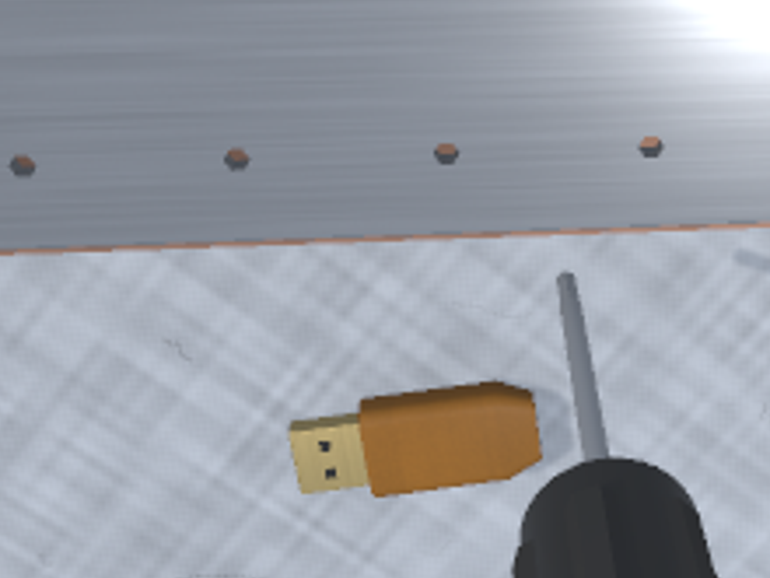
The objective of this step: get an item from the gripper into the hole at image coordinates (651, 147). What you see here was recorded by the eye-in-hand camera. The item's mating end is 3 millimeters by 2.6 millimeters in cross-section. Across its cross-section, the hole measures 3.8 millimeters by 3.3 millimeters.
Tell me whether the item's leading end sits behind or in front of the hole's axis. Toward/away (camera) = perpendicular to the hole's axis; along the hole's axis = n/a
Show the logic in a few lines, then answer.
Tip at (566,279), hole at (651,147)
Gap along the axis ≈ 11.1 mm
Pushed straight in, it lands at (561,241)
Its miss has a component of 77.4 px away from the viewer
Scale that way ≈ 6.09 px/mm
Offset = 77.4 / 6.09 = 12.7 mm
=> behind

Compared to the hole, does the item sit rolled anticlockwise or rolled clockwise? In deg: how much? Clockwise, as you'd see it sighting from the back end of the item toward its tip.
Can't tell exactly from this view: somewhere between 37 degrees clockwise and 6 degrees anticlockwise. A closer look or another angle would help.

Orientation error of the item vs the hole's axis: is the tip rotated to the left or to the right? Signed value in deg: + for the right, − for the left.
-2

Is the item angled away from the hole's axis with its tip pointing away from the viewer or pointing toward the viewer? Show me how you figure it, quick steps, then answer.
Tip at (566,279)
50 mm back along its center line: (594,447)
If it were straight, that would be at (593,498)
The difference has a component of 47.8 px toward the viewer
At about 6.93 px/mm, that's 47.8 / 6.93 = 6.9 mm
Its back end leans asin(6.9 / 50) = 8° that way, so its tip points away from the viewer
=> away
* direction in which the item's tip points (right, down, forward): [-0.10, -0.40, 0.91]
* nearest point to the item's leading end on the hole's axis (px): (659,182)
